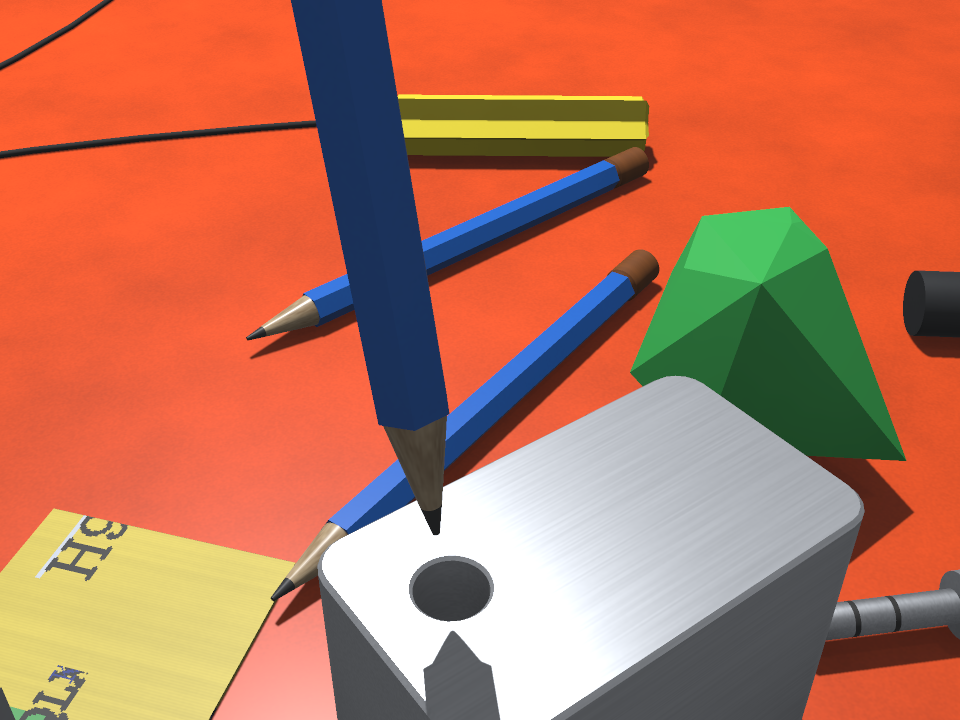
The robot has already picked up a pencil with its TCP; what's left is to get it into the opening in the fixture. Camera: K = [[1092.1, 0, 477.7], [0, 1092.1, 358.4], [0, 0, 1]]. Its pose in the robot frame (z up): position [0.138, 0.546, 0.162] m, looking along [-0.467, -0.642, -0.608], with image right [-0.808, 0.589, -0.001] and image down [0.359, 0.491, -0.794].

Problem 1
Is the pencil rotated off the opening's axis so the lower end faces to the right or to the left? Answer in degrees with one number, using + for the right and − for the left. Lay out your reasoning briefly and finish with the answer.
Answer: Lower end at (436, 533)
50 mm back along its center line: (364, 144)
If it were straight, that would be at (423, 165)
The difference has a component of 60.3 px to the left
At about 10.32 px/mm, that's 60.3 / 10.32 = 5.8 mm
Its tail end leans asin(5.8 / 50) = 7° that way, so its lower end points to the right
=> 7
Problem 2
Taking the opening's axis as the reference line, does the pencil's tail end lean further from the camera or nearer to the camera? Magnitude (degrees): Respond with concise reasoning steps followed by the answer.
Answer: If it were straight, the pencil would be seen about 44° from end-on
It's seen about 51° from end-on
Its tail end leans 51 - 44 = 7° further from the camera, so its lower end points nearer to the camera
=> further, 7°
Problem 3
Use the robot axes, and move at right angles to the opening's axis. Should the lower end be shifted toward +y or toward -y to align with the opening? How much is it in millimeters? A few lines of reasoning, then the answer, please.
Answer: Move to the right ≈ 1.7 mm, along [-0.83, 0.55, 0.00]
Move further from the camera ≈ 1.3 mm, along [-0.55, -0.83, 0.00]
y: 1.7 × 0.55 + 1.3 × -0.83 = -0.1 mm
=> -y, 0.1 mm
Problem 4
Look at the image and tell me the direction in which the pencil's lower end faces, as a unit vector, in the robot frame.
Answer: [-0.03, 0.17, -0.99]
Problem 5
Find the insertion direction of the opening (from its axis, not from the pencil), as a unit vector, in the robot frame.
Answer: [0.00, 0.00, -1.00]
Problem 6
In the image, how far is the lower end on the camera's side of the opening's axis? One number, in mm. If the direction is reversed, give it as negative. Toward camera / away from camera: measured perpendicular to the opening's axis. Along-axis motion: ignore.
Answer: 1.3
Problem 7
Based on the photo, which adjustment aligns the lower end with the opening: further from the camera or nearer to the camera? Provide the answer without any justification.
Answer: further
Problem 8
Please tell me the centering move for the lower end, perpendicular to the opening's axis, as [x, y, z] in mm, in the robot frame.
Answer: [-2.1, -0.1, 0.0]
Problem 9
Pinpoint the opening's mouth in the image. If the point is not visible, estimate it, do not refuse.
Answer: (451, 587)
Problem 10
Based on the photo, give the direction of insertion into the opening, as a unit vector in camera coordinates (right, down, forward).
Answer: [0.00, 0.79, 0.61]
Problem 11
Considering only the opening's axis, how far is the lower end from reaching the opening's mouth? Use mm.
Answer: 11.6 mm
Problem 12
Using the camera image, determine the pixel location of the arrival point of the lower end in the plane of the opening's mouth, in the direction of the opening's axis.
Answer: (438, 595)
